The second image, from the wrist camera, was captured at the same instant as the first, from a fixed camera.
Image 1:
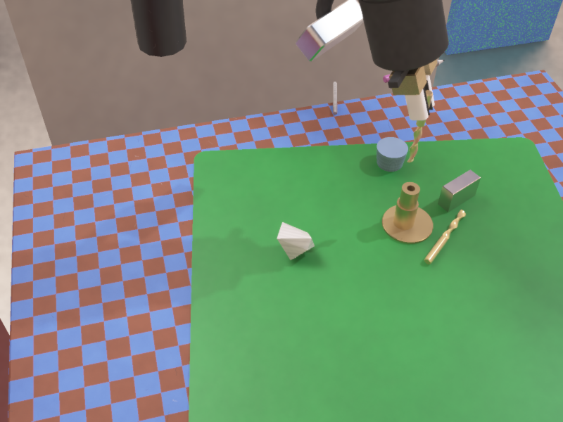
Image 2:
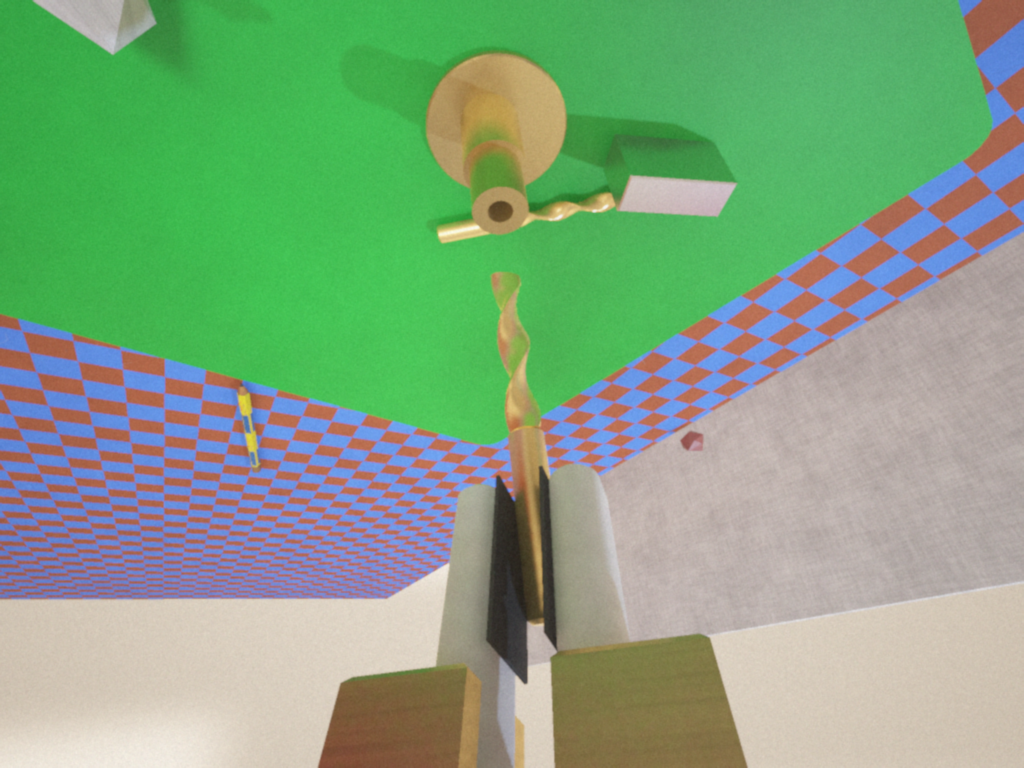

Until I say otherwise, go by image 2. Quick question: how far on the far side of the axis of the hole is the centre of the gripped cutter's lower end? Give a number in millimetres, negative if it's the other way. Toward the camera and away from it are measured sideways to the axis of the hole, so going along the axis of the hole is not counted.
-6.2
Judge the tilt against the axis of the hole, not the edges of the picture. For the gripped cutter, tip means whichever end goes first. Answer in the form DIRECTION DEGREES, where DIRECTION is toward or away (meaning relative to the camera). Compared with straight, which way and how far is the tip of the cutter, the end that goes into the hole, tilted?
toward 2
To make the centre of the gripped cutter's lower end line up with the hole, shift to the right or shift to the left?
Right
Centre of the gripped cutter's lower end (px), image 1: [410, 160]
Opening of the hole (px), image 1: [411, 188]
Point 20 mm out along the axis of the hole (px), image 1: [414, 173]
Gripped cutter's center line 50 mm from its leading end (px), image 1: [421, 120]
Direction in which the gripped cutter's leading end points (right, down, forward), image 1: [-0.04, 0.66, 0.75]
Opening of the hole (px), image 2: [500, 211]
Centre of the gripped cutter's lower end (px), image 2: [505, 276]
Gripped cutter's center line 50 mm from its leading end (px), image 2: [527, 452]
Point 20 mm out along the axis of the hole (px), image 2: [505, 255]
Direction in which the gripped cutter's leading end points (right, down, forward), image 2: [-0.10, -0.85, 0.52]
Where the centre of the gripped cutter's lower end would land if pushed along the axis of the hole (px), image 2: [495, 195]
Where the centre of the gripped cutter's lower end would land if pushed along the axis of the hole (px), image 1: [405, 185]
